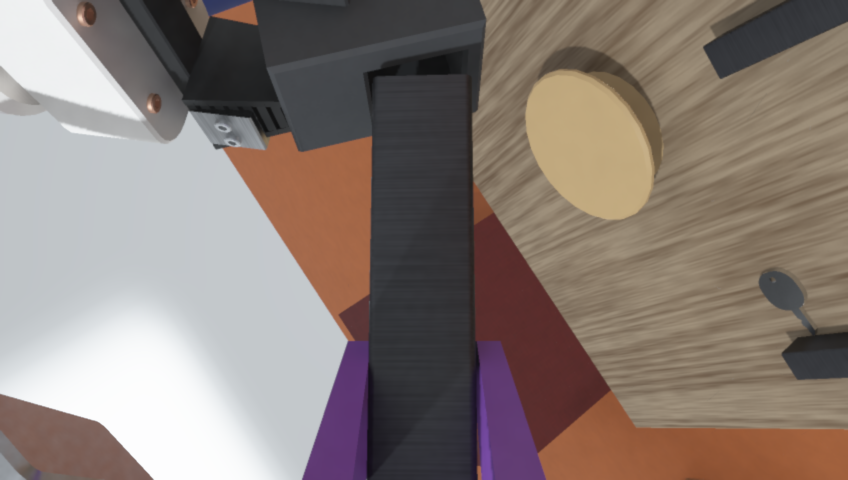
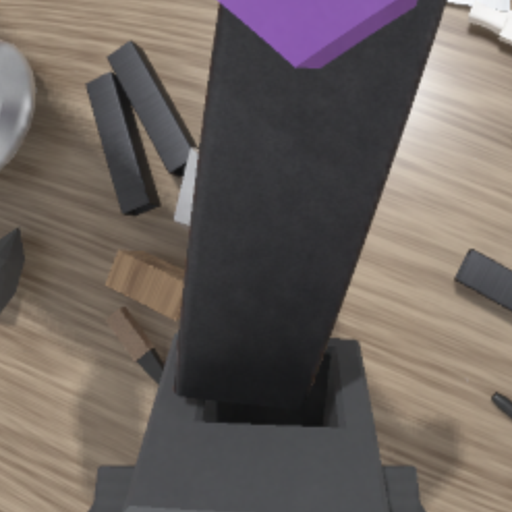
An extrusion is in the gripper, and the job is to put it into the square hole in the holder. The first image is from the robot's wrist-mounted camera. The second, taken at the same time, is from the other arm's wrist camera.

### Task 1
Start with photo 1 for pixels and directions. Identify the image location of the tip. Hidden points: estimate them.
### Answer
x=424, y=95
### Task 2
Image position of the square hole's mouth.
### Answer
x=417, y=90
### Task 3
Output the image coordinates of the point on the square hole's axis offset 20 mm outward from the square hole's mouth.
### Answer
x=440, y=169
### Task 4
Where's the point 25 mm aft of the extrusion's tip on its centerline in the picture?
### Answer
x=424, y=209
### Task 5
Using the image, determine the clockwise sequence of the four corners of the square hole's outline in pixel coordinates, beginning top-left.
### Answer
x=367, y=74, x=463, y=52, x=461, y=105, x=375, y=125
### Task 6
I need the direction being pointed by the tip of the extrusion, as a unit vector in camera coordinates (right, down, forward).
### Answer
[0.00, -0.98, 0.21]
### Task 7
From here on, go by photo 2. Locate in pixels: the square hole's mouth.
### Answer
x=271, y=380
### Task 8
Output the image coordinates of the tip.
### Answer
x=241, y=353
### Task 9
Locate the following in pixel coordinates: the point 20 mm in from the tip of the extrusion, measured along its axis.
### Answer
x=263, y=255
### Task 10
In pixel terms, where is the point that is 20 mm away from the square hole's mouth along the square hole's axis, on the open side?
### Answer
x=276, y=267
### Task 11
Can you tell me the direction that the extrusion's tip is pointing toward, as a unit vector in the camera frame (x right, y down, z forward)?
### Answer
[-0.16, 0.64, 0.75]
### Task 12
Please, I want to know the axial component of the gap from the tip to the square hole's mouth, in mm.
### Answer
5
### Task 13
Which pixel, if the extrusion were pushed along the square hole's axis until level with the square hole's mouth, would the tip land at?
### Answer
x=241, y=377
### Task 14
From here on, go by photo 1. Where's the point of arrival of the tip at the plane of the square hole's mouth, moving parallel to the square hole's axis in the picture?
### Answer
x=419, y=77
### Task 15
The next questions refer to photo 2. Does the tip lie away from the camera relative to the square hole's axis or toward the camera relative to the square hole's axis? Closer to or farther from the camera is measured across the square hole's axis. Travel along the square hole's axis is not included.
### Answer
away
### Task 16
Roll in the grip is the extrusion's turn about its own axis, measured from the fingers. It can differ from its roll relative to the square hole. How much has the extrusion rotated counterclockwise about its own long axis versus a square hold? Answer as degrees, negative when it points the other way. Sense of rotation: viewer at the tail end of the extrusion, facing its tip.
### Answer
3
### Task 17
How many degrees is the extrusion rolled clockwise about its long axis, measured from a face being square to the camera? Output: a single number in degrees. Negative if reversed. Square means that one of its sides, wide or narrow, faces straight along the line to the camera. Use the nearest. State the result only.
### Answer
-7
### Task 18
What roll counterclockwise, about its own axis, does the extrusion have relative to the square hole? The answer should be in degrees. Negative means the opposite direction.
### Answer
3
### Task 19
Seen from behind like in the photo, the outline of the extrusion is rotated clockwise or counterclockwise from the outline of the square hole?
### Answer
counterclockwise
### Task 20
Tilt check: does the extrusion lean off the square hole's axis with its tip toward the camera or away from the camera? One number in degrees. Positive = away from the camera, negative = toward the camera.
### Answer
15
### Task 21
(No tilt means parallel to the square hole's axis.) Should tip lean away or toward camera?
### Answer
toward
